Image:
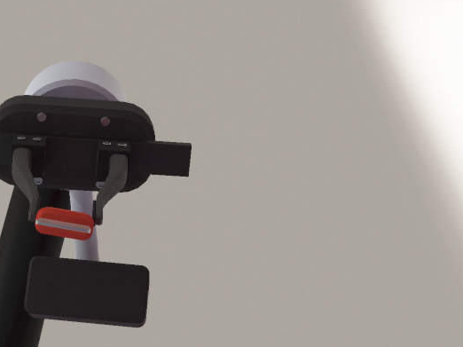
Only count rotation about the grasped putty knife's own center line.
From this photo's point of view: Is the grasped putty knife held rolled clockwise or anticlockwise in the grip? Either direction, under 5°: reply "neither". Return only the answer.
Clockwise
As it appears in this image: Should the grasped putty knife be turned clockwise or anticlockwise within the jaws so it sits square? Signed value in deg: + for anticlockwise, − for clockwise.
6
